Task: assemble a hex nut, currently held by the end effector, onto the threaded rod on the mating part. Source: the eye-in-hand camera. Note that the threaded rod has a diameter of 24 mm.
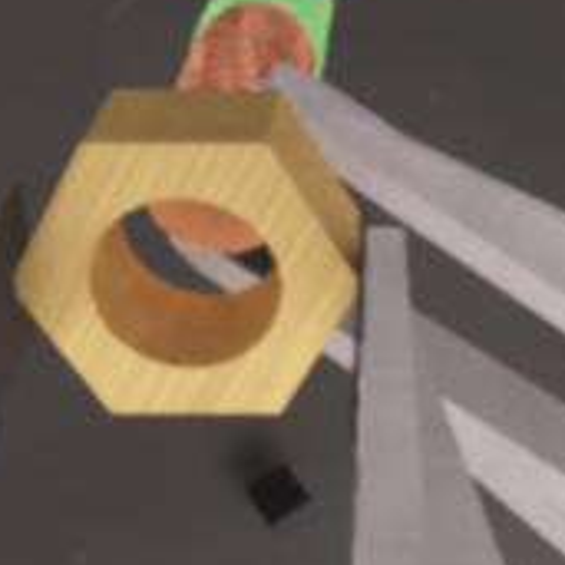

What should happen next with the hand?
It's lined up and straight, so push it straight on.
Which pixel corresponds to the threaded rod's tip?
[216, 186]
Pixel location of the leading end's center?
[206, 218]
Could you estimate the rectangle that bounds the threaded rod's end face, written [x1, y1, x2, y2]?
[144, 118, 289, 250]
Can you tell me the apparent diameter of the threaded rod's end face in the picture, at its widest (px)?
147 px
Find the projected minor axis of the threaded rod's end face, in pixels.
131 px
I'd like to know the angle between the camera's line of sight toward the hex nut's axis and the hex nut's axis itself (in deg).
26°
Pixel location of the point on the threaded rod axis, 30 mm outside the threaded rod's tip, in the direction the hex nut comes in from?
[187, 279]
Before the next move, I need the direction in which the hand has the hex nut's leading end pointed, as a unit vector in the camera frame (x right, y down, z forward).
[-0.01, -0.45, 0.89]
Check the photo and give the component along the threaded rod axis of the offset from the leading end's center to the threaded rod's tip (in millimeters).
12 mm
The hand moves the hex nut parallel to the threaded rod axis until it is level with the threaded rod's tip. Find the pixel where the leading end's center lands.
[216, 186]
